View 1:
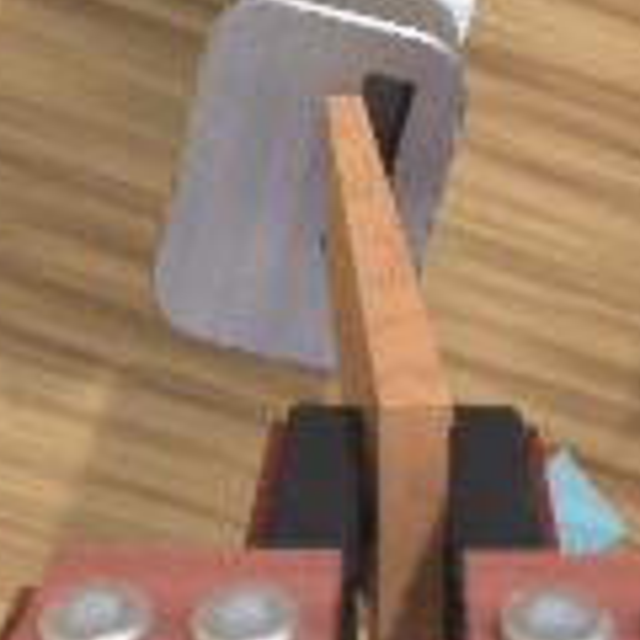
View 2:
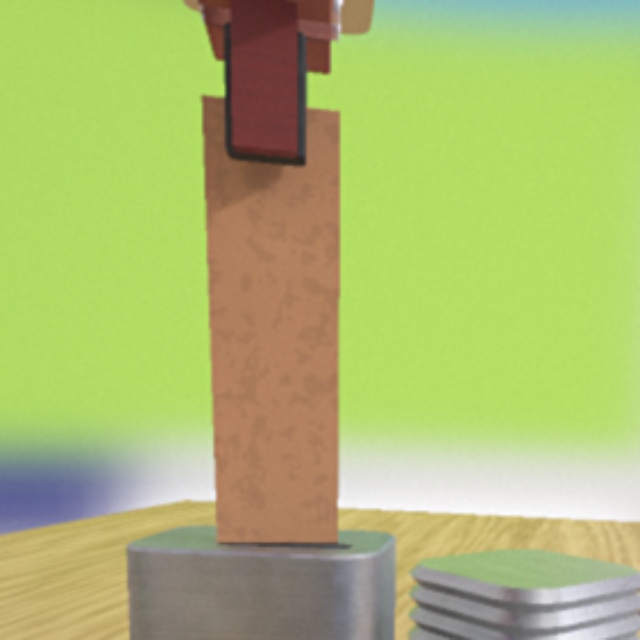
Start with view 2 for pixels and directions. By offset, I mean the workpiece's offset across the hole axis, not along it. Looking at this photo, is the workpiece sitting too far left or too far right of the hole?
It's sitting too far left.
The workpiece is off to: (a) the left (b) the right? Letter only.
a
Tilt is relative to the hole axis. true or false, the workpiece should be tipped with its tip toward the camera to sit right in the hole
true
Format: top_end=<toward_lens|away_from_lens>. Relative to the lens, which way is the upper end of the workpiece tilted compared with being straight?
top_end=toward_lens
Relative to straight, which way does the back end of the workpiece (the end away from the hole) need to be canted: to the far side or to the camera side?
Far side
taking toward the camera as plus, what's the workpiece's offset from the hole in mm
-4 mm
